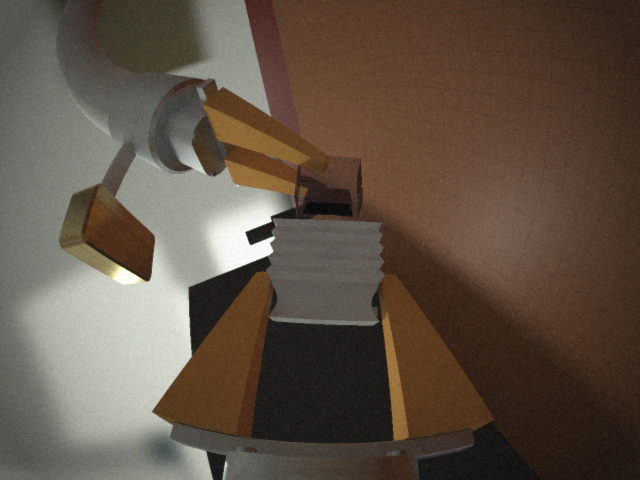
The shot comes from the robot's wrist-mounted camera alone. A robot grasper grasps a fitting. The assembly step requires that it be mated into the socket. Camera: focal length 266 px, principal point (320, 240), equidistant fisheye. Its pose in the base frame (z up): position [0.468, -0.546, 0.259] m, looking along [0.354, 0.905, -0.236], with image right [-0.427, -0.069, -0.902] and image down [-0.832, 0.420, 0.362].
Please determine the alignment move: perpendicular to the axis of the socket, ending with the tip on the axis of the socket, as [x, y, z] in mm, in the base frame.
[0.0, 3.4, 0.0]
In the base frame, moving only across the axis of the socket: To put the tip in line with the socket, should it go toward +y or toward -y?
+y
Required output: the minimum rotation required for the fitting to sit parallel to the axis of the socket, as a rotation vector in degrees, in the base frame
[0, 0, 0]
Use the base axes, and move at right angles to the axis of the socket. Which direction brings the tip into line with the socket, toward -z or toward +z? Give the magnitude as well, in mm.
0.0 mm
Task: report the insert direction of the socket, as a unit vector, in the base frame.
[0.88, 0.00, -0.47]
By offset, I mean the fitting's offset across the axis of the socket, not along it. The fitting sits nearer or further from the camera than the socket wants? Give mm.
Nearer, 3.4 mm.
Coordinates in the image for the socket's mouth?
(327, 209)
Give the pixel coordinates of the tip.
(327, 217)
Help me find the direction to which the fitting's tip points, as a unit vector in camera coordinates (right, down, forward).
[0.05, -0.90, 0.42]
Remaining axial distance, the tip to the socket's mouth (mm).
6.8 mm
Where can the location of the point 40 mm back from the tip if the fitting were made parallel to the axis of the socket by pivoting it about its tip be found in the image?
(324, 303)
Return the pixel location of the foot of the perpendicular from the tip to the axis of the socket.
(327, 221)
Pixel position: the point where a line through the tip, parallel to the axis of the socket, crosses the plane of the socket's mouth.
(328, 205)
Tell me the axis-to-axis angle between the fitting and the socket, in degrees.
0.0 degrees
